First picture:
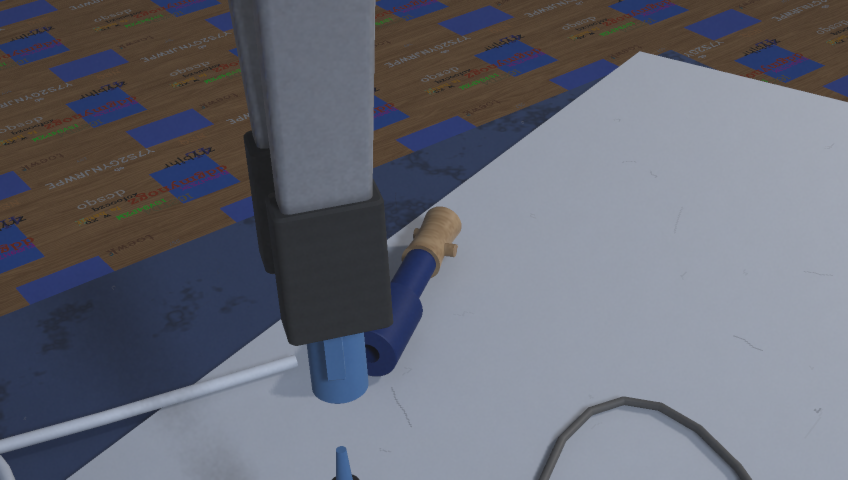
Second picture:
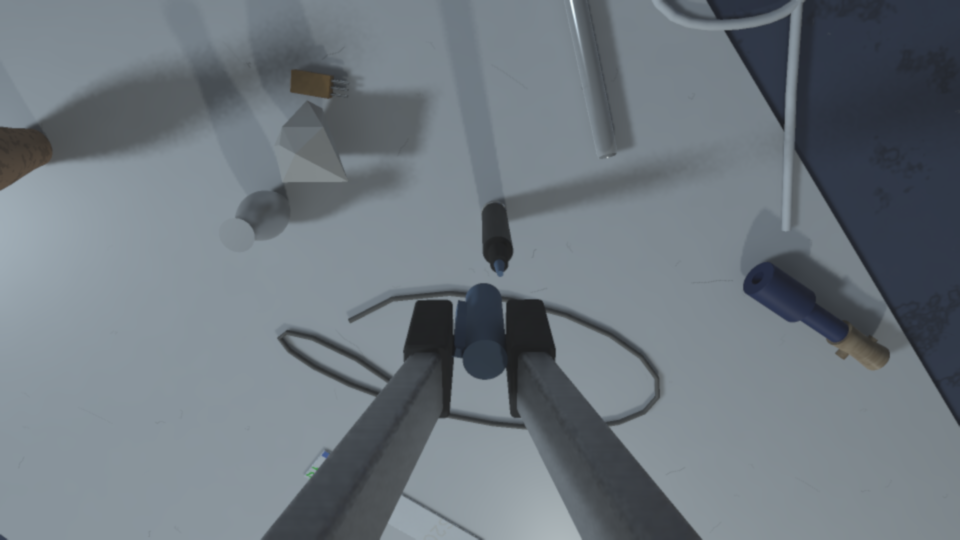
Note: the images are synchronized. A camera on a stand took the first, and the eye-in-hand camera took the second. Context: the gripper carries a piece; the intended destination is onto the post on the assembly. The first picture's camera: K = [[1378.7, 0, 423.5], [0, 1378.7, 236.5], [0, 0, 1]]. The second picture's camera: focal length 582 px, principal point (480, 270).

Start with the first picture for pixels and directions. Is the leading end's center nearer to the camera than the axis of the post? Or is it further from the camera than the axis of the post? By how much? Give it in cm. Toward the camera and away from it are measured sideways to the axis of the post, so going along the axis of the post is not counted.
Nearer, 0.5 cm
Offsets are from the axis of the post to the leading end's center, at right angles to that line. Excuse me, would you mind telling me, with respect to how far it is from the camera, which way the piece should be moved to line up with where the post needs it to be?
Farther from the camera
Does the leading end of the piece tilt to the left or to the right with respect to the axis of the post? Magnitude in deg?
0°
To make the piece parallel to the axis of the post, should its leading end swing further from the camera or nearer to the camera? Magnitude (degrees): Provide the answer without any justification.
0°
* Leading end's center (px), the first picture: (340, 386)
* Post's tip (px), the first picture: (341, 449)
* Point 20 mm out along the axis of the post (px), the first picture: (331, 365)
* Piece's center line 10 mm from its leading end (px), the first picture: (335, 341)
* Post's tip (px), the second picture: (500, 274)
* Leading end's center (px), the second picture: (483, 299)
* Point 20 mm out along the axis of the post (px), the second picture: (502, 299)
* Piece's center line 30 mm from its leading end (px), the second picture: (484, 350)
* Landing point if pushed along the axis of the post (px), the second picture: (483, 275)
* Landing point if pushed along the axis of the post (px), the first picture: (349, 467)
